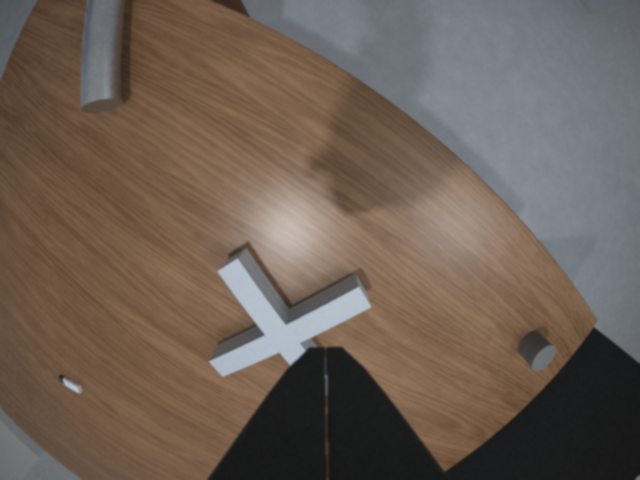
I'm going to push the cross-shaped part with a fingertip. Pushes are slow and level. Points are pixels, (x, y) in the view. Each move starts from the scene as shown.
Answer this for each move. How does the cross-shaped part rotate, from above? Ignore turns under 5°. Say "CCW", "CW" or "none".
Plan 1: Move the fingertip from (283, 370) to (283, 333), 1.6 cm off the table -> none
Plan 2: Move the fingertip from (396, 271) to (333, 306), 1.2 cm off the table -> none
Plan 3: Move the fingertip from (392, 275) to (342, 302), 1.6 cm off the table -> none
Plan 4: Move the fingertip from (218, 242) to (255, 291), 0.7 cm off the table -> none
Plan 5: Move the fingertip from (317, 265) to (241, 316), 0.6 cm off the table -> CCW
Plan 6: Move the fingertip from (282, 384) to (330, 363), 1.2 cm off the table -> CCW
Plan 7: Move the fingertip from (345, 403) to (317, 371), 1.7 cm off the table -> none
